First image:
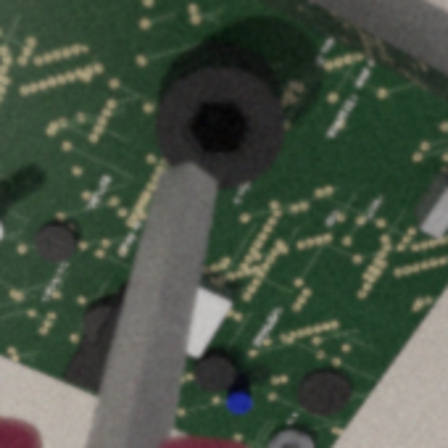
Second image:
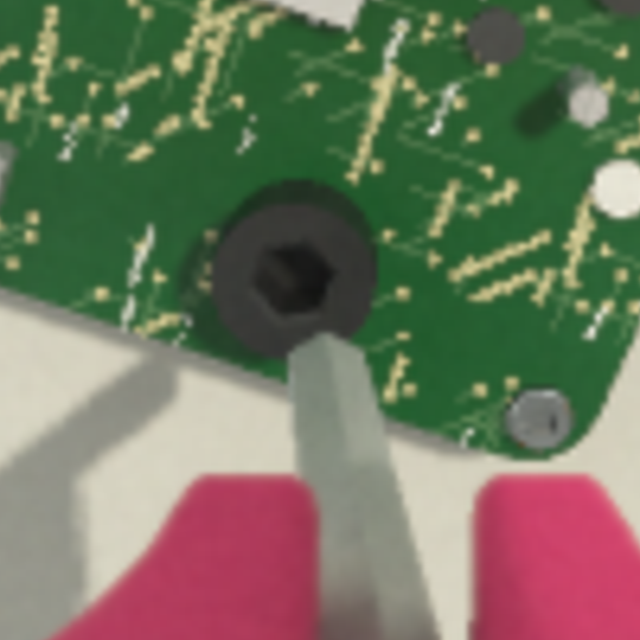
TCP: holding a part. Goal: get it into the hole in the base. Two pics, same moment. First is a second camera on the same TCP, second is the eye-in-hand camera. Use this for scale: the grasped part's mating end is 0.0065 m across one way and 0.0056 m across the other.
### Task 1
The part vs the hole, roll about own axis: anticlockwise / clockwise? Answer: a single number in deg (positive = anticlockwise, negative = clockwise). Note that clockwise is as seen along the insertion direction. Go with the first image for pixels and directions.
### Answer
20

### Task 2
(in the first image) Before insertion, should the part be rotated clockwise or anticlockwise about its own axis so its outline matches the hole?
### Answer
Clockwise

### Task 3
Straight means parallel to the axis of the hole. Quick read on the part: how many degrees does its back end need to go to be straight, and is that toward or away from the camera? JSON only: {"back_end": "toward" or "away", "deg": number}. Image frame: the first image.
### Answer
{"back_end": "toward", "deg": 5}

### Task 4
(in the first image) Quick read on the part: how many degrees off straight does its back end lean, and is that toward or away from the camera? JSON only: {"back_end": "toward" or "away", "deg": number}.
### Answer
{"back_end": "away", "deg": 5}

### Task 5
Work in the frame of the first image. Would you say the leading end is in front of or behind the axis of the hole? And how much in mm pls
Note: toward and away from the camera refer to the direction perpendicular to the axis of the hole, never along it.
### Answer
In front, 1.5 mm

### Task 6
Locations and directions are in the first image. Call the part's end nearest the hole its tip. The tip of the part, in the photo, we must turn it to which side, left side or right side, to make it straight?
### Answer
left

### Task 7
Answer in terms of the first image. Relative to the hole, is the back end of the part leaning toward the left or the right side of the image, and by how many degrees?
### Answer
Toward the left side, 6 degrees
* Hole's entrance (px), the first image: (220, 130)
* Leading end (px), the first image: (186, 189)
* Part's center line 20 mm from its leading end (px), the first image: (159, 308)
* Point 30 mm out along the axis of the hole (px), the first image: (222, 259)
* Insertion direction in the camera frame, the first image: [-0.01, -0.53, 0.85]
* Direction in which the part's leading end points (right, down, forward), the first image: [0.09, -0.60, 0.80]
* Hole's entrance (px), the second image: (293, 283)
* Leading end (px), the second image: (325, 372)
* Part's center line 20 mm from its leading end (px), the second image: (340, 454)
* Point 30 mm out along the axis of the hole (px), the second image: (268, 416)
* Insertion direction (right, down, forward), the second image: [0.00, -0.46, 0.89]
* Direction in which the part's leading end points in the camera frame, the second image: [-0.09, -0.37, 0.93]
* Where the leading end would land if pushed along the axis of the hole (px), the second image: (334, 295)
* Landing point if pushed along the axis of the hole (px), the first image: (189, 117)
